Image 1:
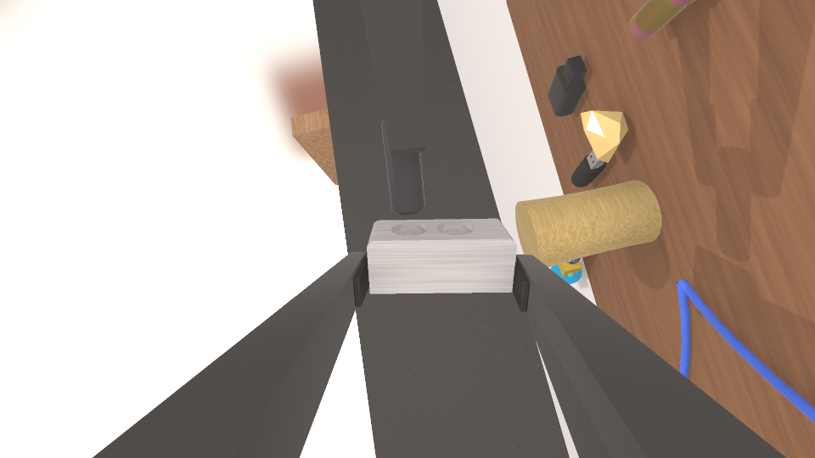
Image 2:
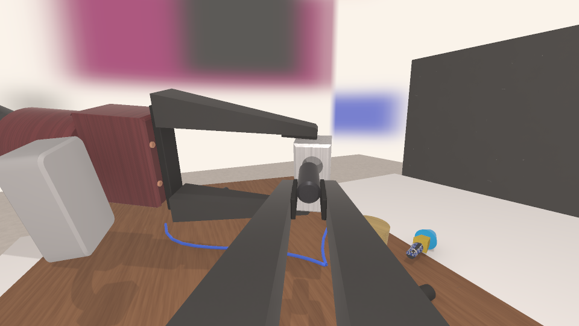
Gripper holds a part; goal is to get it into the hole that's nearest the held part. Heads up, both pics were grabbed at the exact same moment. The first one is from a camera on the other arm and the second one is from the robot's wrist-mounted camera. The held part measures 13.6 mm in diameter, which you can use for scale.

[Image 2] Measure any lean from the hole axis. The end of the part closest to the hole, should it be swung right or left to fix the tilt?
It should be swung right.
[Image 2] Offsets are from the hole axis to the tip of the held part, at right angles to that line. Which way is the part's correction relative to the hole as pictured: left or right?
Right
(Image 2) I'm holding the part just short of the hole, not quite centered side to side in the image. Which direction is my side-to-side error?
Leftward.
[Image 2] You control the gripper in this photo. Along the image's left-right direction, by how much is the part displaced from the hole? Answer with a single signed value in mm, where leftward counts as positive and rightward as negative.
+2 mm
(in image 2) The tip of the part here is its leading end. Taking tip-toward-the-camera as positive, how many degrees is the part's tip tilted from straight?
-6 degrees
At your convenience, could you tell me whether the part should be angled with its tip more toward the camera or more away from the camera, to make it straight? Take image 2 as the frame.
Toward
